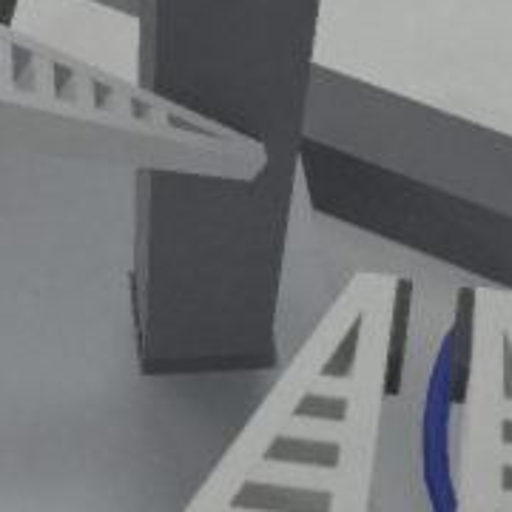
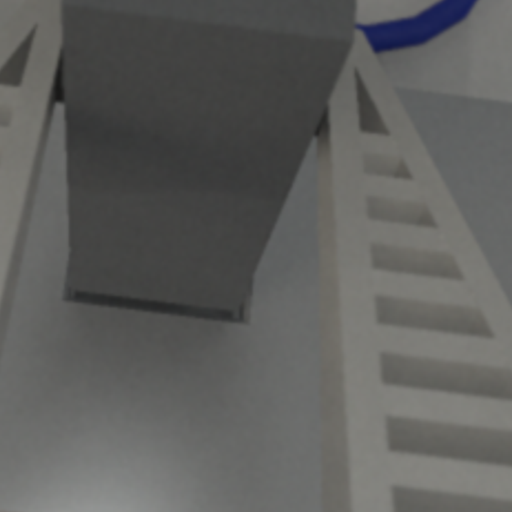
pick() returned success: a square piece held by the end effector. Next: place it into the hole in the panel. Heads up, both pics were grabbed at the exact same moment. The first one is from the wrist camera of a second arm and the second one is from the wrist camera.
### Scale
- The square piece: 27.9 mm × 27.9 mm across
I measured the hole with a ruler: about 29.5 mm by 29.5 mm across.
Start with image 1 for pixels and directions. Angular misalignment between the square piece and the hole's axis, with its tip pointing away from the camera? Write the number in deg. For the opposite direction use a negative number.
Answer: -0.2
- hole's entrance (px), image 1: (202, 318)
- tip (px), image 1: (200, 308)
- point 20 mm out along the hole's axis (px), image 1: (207, 260)
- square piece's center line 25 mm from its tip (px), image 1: (206, 233)
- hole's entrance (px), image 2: (166, 222)
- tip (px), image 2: (164, 220)
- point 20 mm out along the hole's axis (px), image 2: (174, 183)
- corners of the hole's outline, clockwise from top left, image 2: (93, 132), (259, 153), (244, 318), (68, 295)
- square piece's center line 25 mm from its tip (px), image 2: (173, 169)
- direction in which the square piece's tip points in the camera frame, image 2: [-0.06, 0.39, 0.92]
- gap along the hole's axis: 3.0 mm
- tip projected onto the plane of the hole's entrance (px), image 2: (163, 225)
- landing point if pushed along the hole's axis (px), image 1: (199, 317)
